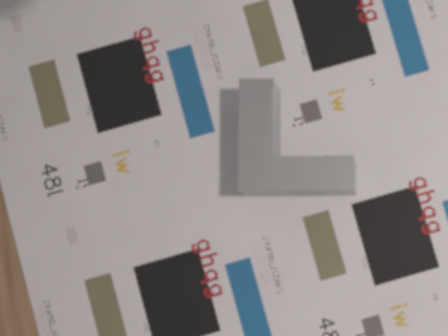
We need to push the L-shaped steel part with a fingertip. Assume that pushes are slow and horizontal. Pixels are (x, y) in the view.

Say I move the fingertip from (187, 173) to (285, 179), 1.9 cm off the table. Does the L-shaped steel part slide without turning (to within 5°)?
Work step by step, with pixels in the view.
In the view, it goes mostly right.
The center of mass is at (283, 154).
The push's line passes below the center of mass.
Pushing right, below the center of mass, turns it counterclockwise.
Answer: No
